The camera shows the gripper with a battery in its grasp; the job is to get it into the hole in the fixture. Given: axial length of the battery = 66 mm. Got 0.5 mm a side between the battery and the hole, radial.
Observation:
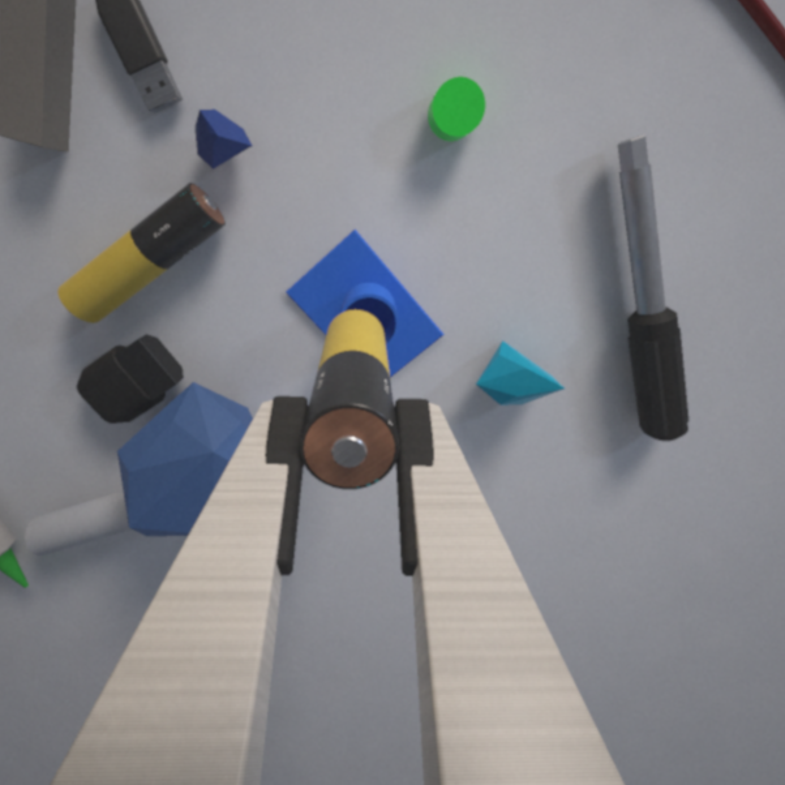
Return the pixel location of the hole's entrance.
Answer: (369, 324)

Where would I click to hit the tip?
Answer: (355, 337)

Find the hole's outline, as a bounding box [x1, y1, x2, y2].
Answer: [342, 297, 396, 349]

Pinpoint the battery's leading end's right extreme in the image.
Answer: (384, 337)

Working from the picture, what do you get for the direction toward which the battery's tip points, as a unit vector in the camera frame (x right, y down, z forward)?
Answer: [-0.02, -0.35, 0.94]

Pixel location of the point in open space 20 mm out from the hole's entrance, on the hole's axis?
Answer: (369, 340)

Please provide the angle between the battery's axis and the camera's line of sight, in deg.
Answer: 18

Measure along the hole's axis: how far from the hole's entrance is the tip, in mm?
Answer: Can't tell exactly from nearly end-on: roughly 8 to 25 mm. A look from the side would help.

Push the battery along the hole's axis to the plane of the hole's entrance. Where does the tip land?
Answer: (356, 323)

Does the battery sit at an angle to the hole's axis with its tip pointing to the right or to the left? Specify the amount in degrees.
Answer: 0°

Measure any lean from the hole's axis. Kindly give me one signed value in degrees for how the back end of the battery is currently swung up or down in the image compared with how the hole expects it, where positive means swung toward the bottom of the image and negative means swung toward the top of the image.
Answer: +2°

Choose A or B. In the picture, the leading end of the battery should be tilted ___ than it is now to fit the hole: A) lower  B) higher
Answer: A

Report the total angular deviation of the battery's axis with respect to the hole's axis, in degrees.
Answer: 2
